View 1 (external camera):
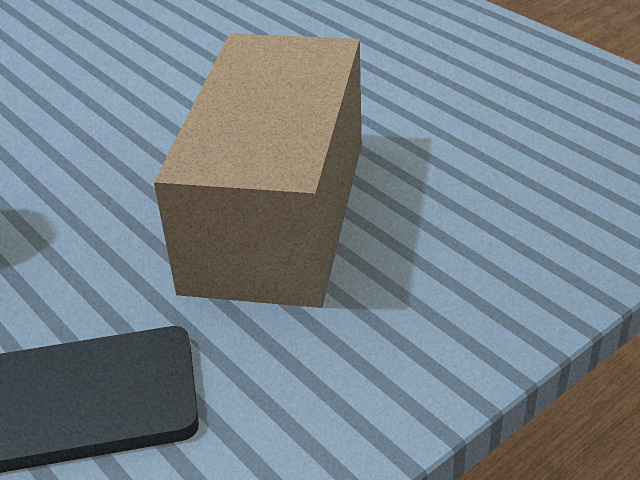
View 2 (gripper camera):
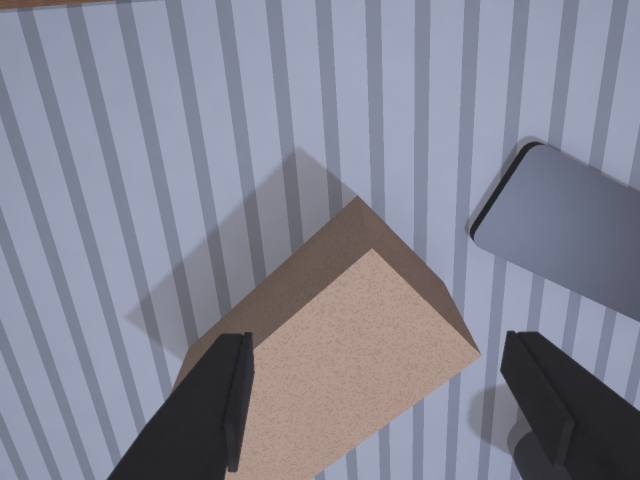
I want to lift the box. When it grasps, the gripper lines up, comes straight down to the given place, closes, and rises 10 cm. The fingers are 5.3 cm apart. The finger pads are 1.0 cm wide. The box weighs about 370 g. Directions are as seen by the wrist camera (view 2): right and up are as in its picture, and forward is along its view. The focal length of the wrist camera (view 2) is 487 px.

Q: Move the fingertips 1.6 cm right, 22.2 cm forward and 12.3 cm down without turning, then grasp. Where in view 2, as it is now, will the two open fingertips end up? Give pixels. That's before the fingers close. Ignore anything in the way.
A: [322, 459] and [402, 459]

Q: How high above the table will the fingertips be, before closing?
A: 7.4 cm

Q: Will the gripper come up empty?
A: Yes.

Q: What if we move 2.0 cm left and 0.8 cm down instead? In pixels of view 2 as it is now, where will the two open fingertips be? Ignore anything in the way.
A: [158, 389] and [407, 387]

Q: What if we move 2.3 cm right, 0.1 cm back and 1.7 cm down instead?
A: [360, 435] and [611, 433]

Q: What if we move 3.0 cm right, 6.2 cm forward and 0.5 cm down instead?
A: [366, 323] and [522, 322]

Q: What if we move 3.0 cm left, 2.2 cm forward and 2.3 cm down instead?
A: [150, 420] and [356, 418]

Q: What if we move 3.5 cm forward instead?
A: [270, 323] and [456, 322]

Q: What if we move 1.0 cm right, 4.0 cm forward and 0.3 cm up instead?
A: [307, 310] and [487, 309]

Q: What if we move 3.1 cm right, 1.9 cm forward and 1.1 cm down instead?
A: [387, 378] and [597, 376]

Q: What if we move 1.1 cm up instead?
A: [253, 302] and [502, 300]
